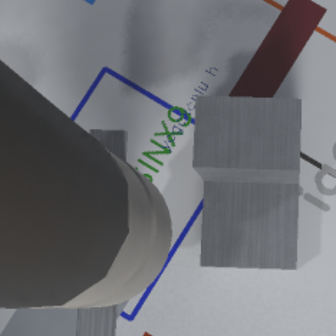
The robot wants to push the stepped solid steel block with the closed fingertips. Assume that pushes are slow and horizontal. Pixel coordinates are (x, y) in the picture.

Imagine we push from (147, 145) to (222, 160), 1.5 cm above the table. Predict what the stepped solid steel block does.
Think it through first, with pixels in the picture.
In the picture, it goes mostly right.
The center of mass is at (251, 163).
The push's line passes through the center of mass.
Pushing right, through the center of mass, slides it with almost no turn.
Answer: It slides along with almost no turn.
